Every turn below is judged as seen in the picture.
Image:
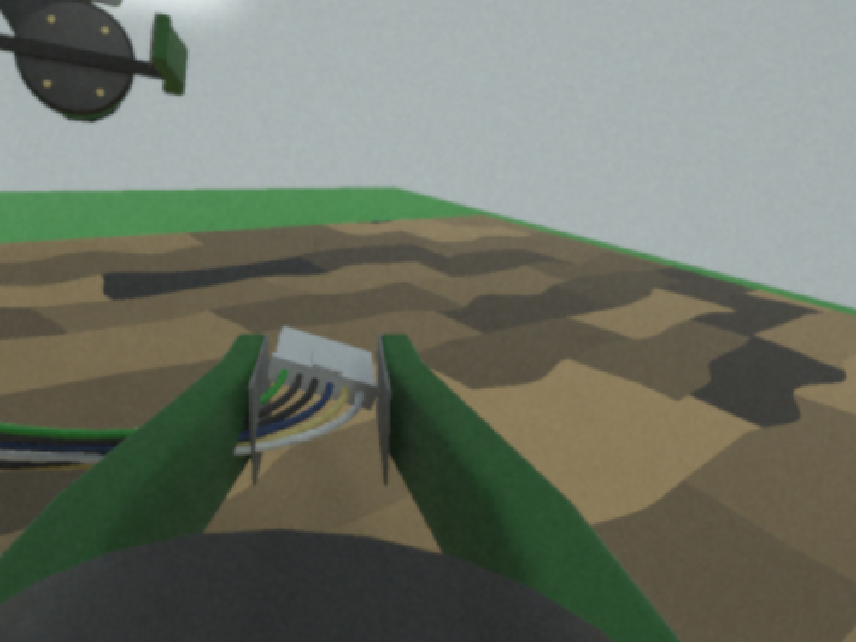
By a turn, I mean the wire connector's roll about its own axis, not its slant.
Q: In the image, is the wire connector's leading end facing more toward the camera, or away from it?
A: Away

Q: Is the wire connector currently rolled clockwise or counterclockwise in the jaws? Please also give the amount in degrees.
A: 18° clockwise
